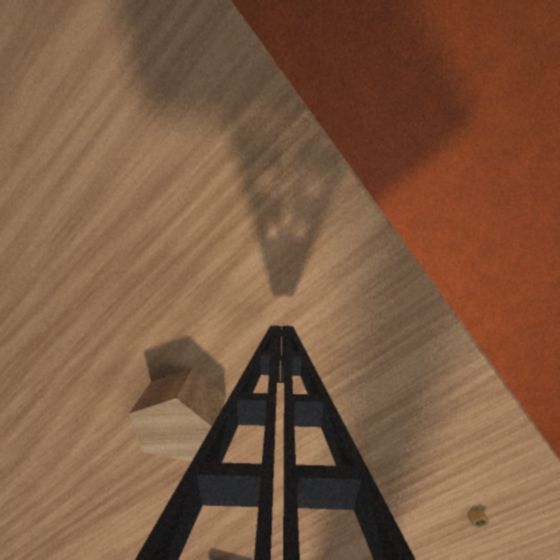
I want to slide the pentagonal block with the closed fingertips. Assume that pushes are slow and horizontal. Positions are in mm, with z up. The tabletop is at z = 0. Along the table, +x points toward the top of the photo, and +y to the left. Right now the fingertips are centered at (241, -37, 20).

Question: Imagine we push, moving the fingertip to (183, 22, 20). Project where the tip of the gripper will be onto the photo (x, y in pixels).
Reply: (190, 411)

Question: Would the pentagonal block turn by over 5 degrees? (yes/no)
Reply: no
